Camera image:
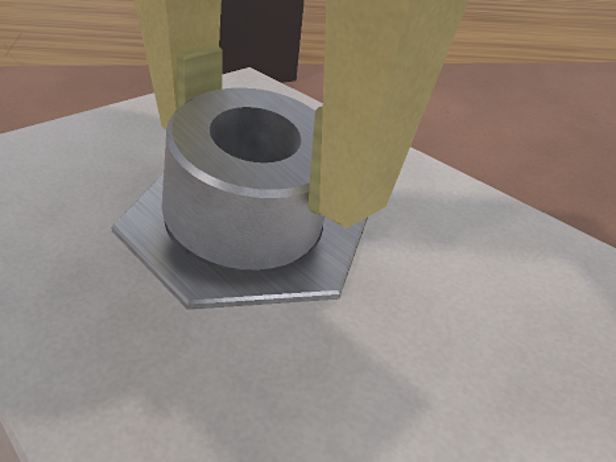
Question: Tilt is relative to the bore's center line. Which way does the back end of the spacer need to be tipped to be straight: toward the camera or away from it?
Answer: The back end needs to be tipped away from the camera.
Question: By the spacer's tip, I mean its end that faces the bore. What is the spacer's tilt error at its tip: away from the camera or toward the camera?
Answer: The tip is off by 8° away from the camera.
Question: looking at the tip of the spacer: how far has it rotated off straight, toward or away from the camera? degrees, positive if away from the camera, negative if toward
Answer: +8°
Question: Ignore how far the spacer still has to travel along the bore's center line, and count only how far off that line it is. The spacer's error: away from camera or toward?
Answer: Toward the camera.
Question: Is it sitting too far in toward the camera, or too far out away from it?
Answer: Too far in toward the camera
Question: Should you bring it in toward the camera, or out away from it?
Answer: Out away from it
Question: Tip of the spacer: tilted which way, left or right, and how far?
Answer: 5° to the left
